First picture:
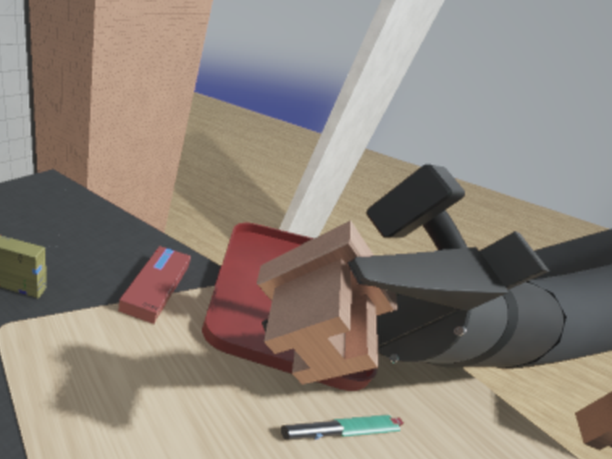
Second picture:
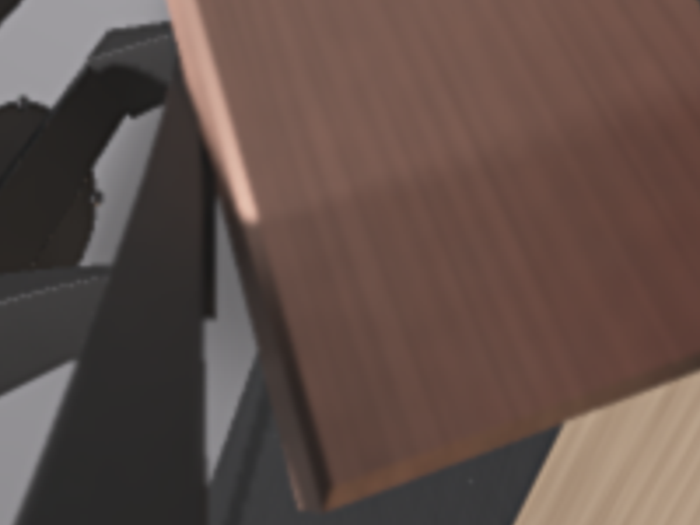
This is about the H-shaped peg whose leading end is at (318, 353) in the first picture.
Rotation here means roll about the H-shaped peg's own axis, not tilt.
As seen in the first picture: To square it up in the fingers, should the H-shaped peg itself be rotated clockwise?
No

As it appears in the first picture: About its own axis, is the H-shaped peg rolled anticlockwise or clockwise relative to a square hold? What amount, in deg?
Clockwise, 15°

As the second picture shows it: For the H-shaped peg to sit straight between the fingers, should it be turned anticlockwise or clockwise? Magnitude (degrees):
Clockwise, 15°

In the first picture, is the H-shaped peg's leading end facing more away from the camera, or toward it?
Toward

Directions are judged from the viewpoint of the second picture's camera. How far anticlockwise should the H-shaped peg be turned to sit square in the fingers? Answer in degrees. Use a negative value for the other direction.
-15
